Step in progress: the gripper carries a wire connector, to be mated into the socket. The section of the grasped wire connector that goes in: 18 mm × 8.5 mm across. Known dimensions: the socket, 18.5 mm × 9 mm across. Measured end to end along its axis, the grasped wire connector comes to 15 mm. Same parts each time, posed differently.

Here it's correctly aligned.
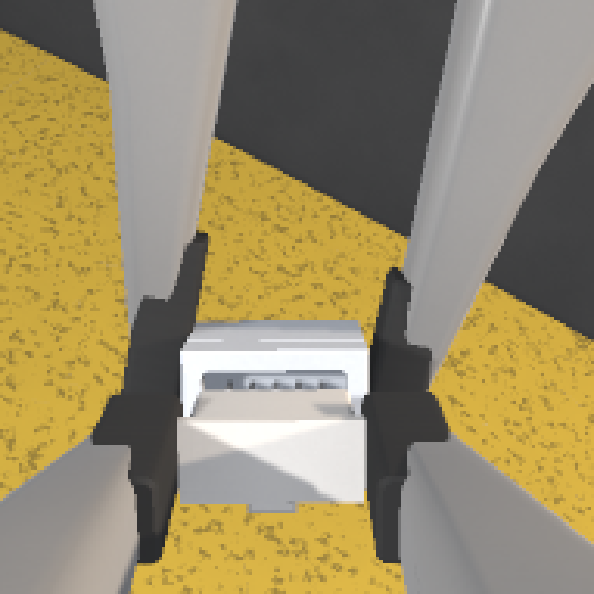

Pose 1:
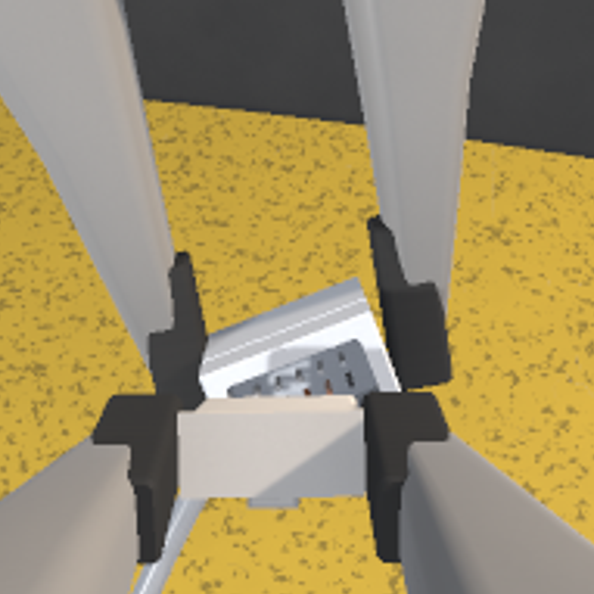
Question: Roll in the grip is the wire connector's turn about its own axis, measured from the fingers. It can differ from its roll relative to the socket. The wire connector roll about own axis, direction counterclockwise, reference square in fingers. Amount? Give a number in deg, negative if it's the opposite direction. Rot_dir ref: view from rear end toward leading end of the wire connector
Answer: +1
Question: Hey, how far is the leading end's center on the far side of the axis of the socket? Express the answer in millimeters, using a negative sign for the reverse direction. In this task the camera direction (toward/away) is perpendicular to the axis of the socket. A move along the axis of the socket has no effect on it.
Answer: +0.9
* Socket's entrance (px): (304, 394)

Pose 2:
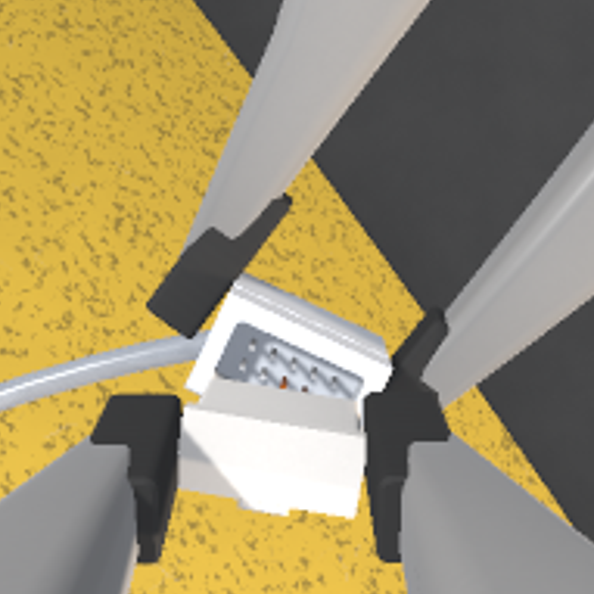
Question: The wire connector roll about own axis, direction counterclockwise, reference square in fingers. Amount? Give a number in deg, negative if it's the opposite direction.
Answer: -10
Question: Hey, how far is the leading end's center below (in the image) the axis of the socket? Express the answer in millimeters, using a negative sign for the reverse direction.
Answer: +2.0
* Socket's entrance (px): (288, 379)

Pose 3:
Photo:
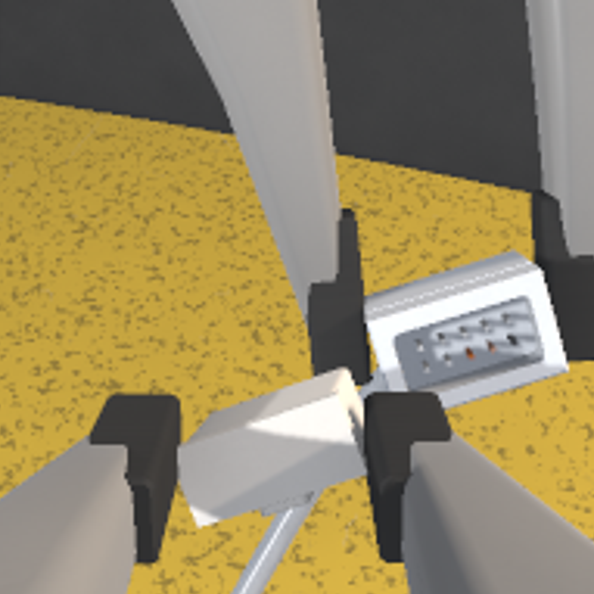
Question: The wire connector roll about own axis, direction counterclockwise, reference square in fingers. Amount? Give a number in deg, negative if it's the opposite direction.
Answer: +21
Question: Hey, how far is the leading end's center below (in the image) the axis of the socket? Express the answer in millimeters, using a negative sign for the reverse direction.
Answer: +6.8
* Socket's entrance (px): (469, 348)

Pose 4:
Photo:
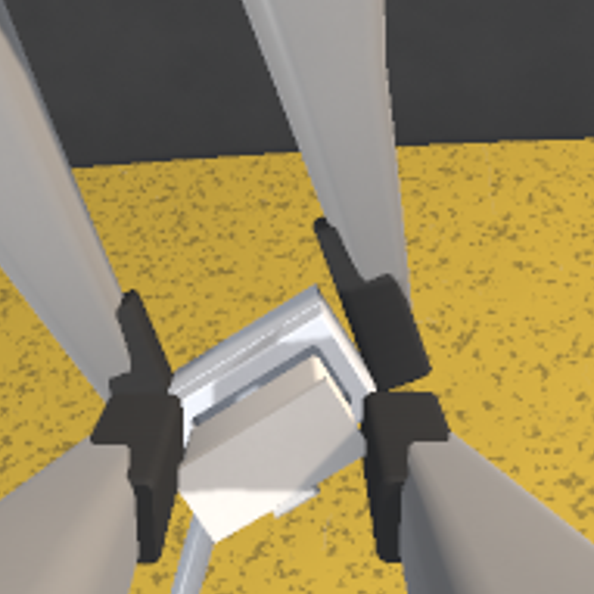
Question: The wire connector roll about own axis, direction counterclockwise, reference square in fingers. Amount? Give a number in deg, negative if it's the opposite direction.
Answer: +31
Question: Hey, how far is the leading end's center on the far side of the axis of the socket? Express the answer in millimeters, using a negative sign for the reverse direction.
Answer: 0.0
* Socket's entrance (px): (270, 412)

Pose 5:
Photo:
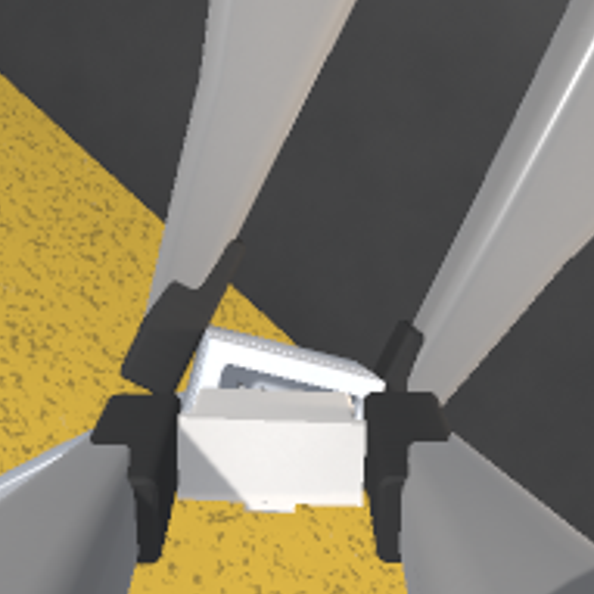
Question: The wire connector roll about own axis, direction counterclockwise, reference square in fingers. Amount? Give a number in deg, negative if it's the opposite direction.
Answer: -3
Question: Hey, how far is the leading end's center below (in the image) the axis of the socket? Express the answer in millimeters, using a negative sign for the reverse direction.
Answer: -0.6
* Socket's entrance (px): (284, 413)
